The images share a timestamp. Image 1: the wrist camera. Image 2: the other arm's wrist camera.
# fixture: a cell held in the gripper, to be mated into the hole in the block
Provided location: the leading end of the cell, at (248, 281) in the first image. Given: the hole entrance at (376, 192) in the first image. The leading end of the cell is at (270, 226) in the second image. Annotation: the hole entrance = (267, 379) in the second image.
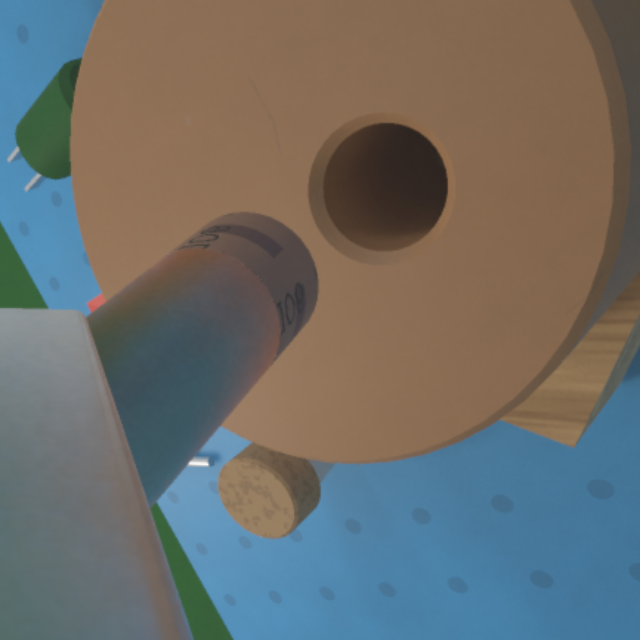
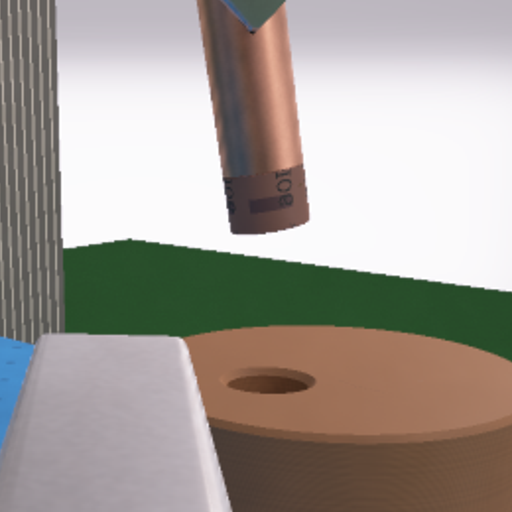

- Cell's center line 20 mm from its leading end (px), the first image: (188, 339)
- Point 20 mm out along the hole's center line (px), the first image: (319, 226)
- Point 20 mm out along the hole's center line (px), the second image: (270, 307)
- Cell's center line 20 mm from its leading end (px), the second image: (260, 148)
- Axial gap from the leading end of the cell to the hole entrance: 41.1 mm
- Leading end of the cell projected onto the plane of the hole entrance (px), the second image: (264, 378)
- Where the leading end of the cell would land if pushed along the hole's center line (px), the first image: (378, 203)
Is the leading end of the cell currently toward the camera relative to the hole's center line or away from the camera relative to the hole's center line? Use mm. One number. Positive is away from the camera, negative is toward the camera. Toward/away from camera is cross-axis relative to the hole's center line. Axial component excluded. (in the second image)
1.6
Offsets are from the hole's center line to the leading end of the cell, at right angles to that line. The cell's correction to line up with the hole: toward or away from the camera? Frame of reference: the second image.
Toward
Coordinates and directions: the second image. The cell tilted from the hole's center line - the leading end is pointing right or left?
Right
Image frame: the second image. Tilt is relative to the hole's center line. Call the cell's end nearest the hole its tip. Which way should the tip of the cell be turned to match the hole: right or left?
Left
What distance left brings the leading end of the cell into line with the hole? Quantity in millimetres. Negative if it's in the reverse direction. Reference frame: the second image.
-1.0
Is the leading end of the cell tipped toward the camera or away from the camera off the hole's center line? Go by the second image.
Away
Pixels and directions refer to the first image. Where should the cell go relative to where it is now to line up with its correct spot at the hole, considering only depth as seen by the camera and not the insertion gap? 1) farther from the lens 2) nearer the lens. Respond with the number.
2
